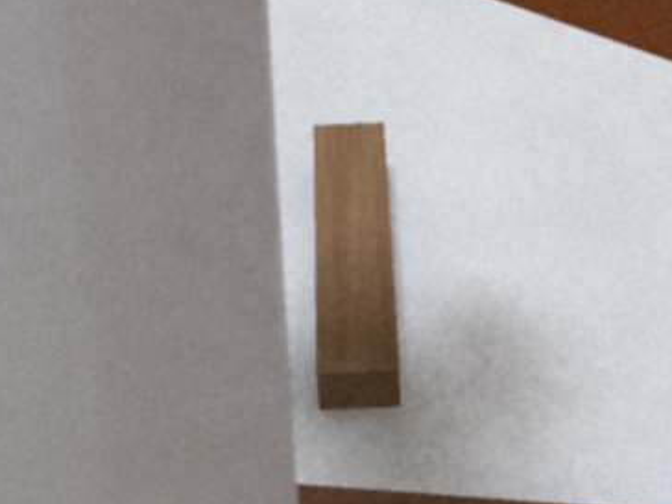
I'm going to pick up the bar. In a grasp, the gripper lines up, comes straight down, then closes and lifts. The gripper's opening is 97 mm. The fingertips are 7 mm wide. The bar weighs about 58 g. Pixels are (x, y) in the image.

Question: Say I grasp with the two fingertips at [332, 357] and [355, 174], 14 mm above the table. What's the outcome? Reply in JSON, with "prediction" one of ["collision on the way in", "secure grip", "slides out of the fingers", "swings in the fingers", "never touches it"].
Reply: {"prediction": "collision on the way in"}
